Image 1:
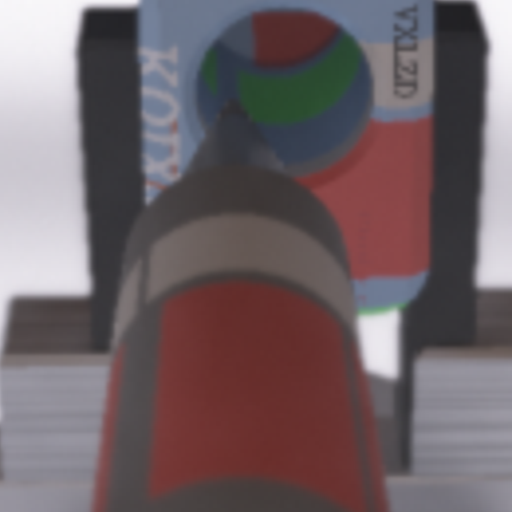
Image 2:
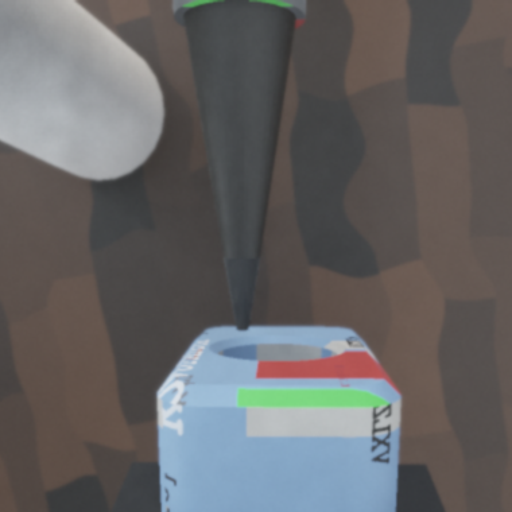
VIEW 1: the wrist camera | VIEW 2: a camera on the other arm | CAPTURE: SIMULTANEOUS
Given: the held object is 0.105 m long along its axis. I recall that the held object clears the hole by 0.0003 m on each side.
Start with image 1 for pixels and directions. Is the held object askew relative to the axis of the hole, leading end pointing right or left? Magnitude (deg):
0°
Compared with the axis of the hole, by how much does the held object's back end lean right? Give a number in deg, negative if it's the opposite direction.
0
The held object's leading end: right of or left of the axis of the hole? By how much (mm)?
Left, 5 mm
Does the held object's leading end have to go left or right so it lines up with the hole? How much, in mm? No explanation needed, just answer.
Right, 5 mm
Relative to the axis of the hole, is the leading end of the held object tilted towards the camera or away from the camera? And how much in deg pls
0°
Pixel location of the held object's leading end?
(233, 106)
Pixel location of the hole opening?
(284, 97)
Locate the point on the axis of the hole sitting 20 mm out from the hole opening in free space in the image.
(292, 169)
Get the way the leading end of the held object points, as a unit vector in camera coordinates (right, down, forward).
[0.03, -0.35, 0.94]
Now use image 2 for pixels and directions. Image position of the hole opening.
(277, 346)
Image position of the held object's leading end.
(242, 329)
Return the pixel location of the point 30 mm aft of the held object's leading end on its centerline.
(240, 97)
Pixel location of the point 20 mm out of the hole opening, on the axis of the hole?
(278, 197)
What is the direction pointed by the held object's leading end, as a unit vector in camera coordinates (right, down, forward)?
[0.00, 0.98, 0.21]
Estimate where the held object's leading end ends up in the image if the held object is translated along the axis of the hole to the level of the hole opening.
(242, 346)
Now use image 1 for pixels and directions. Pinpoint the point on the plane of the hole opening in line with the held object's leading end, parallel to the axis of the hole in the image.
(233, 99)
